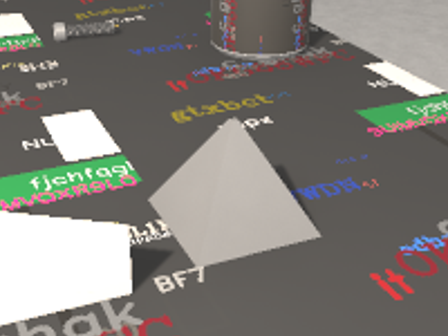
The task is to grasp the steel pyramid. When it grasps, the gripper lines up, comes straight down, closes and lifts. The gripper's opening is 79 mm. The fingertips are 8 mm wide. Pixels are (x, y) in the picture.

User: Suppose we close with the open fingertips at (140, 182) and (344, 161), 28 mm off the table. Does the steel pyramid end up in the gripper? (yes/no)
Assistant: no
